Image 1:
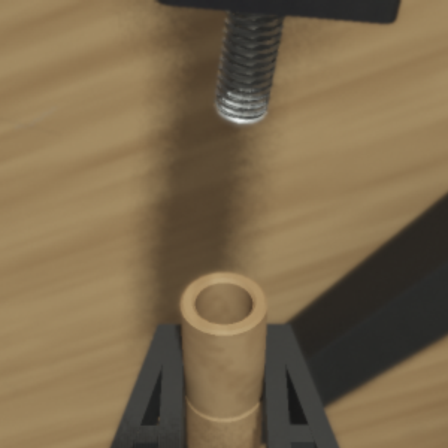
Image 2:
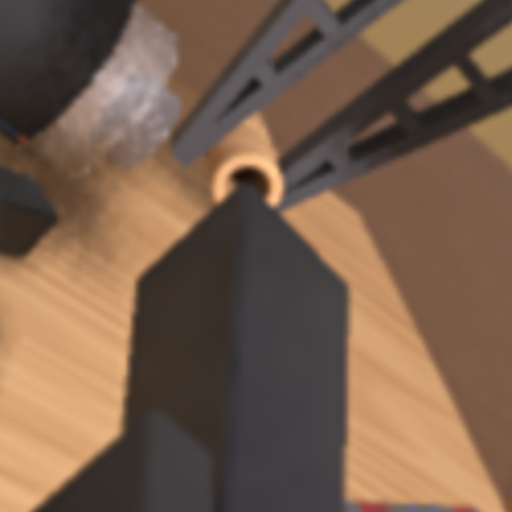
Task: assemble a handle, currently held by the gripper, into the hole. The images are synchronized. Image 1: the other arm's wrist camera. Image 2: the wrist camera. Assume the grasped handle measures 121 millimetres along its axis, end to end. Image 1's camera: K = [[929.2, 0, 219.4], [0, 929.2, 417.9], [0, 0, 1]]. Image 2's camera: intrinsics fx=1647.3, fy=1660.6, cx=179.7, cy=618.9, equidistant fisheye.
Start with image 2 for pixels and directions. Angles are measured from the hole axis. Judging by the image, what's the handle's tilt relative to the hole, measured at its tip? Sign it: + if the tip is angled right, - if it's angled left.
5°
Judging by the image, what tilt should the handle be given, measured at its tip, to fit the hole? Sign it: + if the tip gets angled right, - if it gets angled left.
-5°
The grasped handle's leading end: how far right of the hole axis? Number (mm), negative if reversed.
-2.7
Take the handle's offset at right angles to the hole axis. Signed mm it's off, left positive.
2.7 mm
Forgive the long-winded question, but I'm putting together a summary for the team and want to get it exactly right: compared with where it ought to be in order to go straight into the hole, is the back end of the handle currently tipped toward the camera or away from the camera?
Toward
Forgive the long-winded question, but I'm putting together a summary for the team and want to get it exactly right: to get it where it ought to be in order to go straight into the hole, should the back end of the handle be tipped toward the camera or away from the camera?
Away
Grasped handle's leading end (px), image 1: (240, 108)
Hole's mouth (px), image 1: (223, 300)
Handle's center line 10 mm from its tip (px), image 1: (254, 19)
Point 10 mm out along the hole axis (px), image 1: (223, 242)
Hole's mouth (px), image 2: (247, 188)
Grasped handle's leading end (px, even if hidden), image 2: (244, 251)
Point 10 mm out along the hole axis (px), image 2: (253, 210)
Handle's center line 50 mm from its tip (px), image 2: (237, 376)
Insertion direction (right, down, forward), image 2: [-0.05, -0.57, 0.82]
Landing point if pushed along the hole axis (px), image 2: (230, 188)
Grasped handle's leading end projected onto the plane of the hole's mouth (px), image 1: (237, 289)
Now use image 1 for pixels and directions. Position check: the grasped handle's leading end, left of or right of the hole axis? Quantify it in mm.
Right, 1.8 mm
